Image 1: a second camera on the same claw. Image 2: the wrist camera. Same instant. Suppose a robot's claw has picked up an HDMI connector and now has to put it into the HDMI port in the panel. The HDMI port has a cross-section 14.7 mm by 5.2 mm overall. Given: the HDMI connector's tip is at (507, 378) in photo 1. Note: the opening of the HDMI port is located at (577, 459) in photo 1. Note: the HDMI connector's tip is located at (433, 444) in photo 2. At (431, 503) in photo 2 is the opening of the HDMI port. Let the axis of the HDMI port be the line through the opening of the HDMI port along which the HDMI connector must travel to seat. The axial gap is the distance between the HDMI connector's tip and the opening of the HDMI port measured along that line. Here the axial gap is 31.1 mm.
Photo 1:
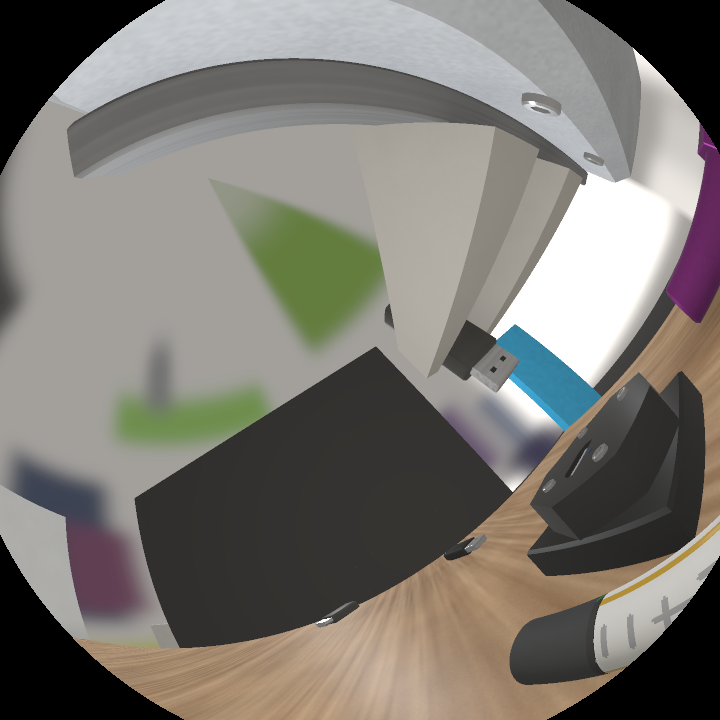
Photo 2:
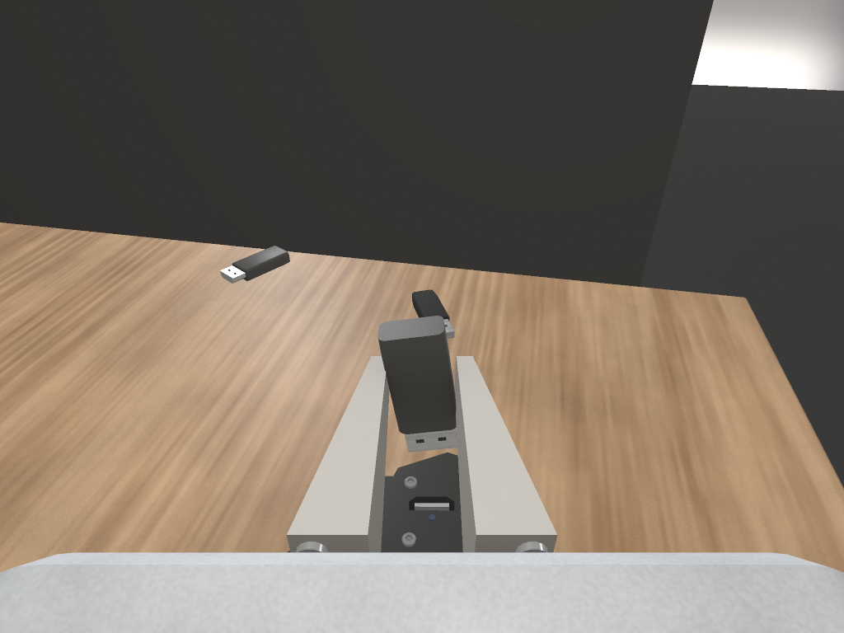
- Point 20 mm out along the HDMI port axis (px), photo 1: (530, 411)
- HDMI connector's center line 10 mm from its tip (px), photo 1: (479, 358)
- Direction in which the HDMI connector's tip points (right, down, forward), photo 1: [0.65, 0.54, -0.53]
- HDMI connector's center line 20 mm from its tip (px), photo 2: (423, 392)
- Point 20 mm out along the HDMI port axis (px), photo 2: (432, 461)
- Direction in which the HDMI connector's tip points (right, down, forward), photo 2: [0.14, 0.81, 0.56]
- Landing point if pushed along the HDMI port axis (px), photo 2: (431, 513)
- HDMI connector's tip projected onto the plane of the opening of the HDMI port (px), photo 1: (585, 453)
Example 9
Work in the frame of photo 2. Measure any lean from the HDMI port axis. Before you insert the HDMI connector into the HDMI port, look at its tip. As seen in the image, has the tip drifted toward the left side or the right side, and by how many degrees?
The right side, 8 degrees
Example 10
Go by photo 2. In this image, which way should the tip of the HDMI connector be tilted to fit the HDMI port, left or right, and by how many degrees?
Left, 8 degrees
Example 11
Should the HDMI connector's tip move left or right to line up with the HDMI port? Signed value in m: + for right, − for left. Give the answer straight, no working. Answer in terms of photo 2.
0.000
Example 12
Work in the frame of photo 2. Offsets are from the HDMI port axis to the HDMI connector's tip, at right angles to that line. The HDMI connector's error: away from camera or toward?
Toward the camera.
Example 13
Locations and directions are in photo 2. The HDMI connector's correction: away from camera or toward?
Away from the camera.
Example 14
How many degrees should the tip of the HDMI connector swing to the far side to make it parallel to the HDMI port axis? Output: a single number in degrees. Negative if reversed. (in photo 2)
-1
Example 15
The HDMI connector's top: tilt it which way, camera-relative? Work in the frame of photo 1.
Away from the camera.
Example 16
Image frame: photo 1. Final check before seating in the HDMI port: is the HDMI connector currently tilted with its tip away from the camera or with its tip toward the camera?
It is tilted with its tip 6° away from the camera.
